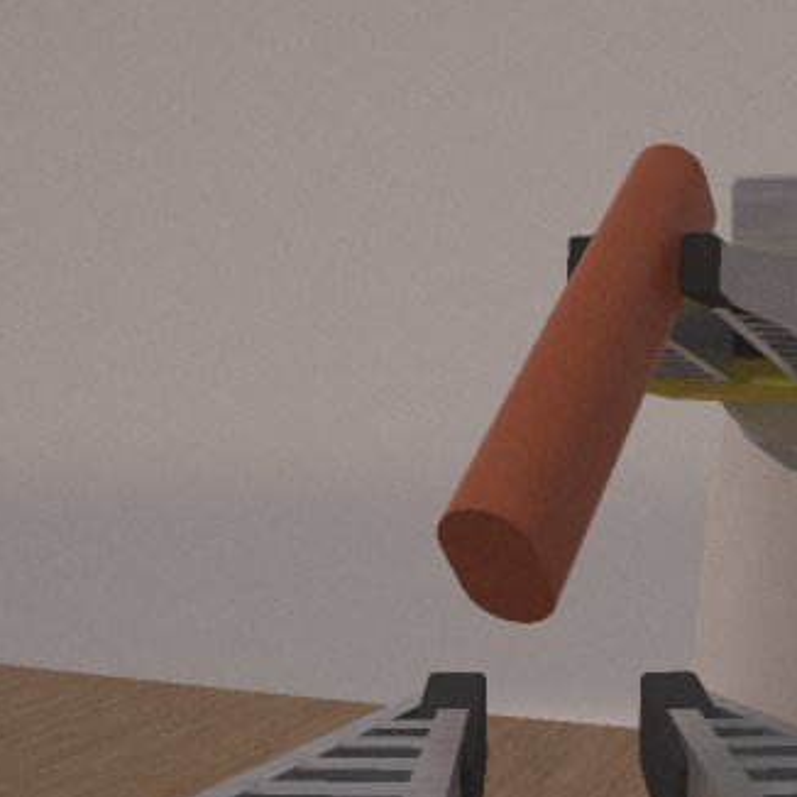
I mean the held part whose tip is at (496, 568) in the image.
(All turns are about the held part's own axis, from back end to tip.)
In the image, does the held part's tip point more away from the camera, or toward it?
toward
